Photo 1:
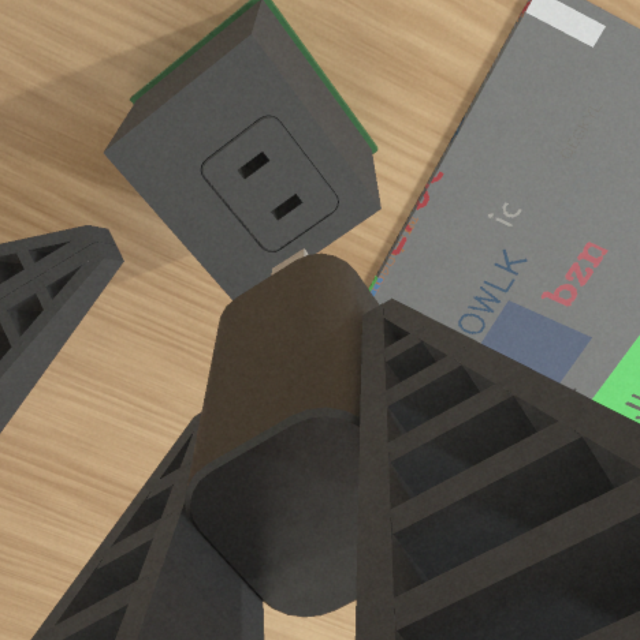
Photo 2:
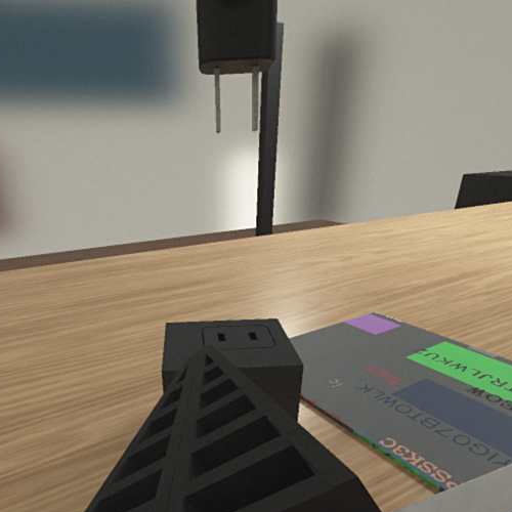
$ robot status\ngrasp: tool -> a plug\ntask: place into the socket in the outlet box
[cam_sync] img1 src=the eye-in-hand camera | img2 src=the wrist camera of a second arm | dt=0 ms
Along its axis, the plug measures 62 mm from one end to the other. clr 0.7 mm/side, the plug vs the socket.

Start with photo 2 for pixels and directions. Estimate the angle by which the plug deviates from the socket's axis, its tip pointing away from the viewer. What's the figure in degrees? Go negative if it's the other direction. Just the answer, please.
-1

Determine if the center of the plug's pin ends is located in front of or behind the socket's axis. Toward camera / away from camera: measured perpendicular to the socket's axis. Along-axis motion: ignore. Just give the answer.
behind

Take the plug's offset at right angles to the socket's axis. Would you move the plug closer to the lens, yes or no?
Yes

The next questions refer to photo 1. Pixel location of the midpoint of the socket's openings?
(270, 186)

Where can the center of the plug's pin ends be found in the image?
(312, 291)

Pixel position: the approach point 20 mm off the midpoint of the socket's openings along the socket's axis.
(266, 217)

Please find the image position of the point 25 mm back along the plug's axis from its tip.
(313, 361)

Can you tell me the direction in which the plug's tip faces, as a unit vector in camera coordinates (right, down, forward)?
[0.00, -0.49, 0.87]

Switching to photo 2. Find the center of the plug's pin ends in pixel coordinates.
(236, 132)

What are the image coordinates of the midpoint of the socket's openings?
(237, 336)

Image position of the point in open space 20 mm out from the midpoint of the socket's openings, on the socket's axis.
(238, 288)

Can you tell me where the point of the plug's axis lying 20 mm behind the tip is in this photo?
(236, 61)

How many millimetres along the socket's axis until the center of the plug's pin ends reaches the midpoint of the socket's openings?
72 mm

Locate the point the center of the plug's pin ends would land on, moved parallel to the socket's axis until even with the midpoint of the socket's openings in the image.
(233, 324)

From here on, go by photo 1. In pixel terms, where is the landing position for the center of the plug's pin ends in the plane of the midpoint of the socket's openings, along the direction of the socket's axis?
(313, 155)
